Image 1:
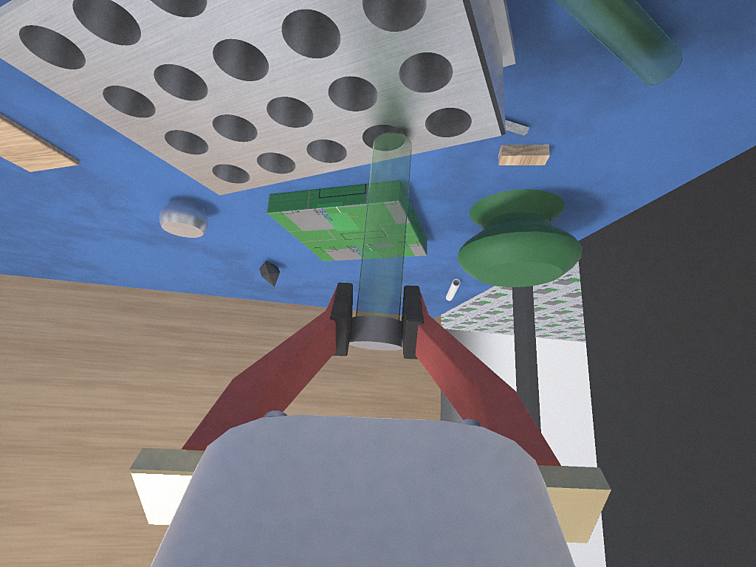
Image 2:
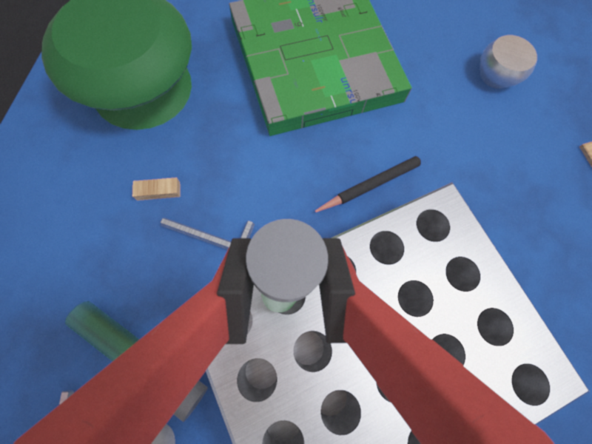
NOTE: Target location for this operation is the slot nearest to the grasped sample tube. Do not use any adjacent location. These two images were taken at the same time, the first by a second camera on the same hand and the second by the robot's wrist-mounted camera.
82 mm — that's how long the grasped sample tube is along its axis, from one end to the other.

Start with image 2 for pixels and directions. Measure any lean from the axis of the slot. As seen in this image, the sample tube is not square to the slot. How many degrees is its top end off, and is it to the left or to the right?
2 degrees, to the right
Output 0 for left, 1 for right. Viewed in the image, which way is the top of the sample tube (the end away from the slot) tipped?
1
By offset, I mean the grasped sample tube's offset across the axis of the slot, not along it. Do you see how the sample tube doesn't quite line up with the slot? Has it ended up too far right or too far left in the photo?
It's ended up too far left.
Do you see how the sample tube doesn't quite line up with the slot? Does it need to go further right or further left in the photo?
It needs to go further right.
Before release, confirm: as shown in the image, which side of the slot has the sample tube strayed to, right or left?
Left
